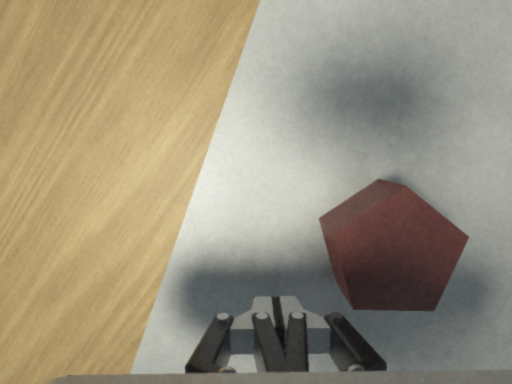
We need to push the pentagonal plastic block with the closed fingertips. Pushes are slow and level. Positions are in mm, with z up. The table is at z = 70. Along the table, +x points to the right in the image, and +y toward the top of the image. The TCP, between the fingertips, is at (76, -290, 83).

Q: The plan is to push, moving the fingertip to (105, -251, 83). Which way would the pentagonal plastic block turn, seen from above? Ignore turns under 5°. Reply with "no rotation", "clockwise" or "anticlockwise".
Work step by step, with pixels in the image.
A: The push goes from (275, 307) to (342, 225).
In the image, it goes mostly up.
The center of mass is at (385, 246).
The push's line passes left of the center of mass.
Pushing up, left of the center of mass, turns it clockwise.
Answer: clockwise
